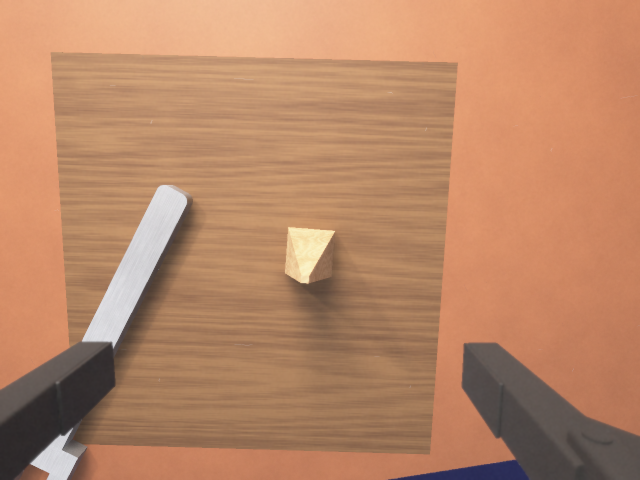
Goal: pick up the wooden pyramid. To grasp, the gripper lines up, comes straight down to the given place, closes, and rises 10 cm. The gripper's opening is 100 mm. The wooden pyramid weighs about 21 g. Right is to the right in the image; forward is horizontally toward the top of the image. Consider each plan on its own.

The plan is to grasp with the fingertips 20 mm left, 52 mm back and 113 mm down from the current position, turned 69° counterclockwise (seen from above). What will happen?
A finger hits the wooden pyramid on the way in.

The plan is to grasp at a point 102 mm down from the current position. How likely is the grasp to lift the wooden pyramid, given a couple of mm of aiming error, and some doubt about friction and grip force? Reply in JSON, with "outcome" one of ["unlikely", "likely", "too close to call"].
{"outcome": "likely"}

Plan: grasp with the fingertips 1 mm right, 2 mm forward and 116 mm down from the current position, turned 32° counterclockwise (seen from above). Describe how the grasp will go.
It's held firmly, and lifts cleanly.
